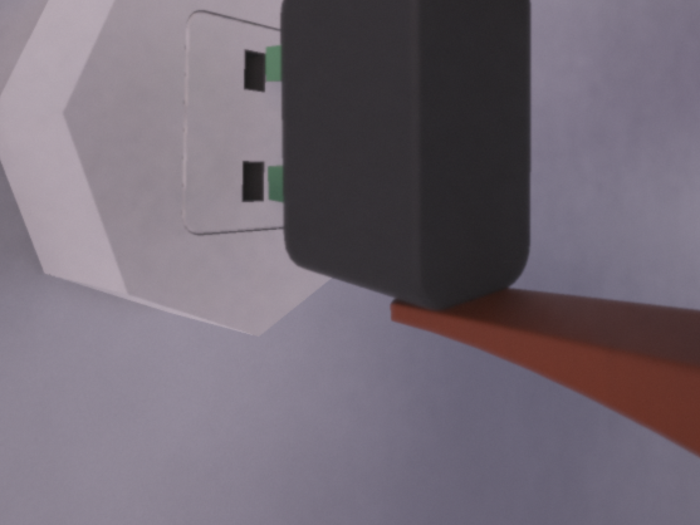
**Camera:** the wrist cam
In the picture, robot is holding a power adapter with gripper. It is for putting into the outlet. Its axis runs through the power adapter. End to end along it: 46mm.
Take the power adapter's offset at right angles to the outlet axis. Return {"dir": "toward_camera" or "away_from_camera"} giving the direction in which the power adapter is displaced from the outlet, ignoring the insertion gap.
{"dir": "toward_camera"}
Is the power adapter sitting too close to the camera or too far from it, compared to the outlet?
Too close
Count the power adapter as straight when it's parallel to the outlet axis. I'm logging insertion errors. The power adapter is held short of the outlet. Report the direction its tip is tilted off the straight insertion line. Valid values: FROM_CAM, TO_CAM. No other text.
FROM_CAM
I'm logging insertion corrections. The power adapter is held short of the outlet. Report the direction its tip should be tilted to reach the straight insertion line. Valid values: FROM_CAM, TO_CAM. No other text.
TO_CAM
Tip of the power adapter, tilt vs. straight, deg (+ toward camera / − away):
-9°
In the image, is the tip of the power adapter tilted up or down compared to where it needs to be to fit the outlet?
up
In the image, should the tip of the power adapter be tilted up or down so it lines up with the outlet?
down
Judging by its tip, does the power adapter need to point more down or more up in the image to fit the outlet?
down
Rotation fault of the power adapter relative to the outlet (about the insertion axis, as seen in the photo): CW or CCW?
CCW
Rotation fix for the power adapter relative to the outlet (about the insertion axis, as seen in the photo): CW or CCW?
CW
